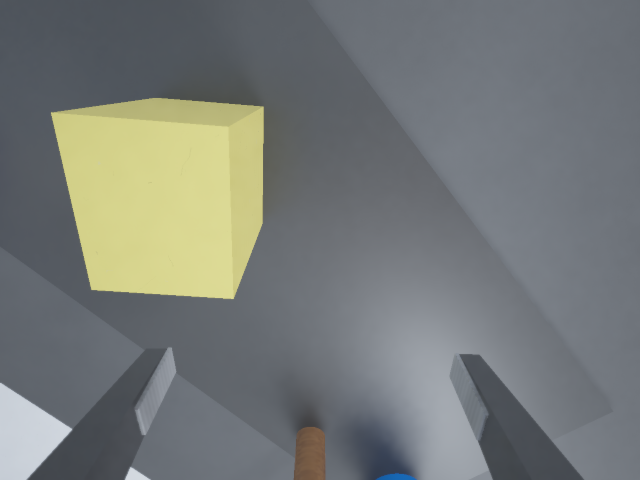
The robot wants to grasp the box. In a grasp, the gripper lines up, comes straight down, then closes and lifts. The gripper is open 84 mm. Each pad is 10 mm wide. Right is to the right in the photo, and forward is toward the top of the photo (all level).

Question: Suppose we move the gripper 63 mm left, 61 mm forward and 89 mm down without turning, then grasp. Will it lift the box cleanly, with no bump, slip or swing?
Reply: Yes
